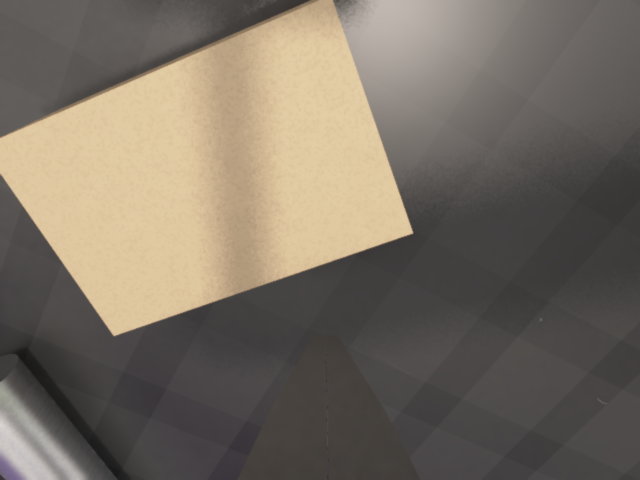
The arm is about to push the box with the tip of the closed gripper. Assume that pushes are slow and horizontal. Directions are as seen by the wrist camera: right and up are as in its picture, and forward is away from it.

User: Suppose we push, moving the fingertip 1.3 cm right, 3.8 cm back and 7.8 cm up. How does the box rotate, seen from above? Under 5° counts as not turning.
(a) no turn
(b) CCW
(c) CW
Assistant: b
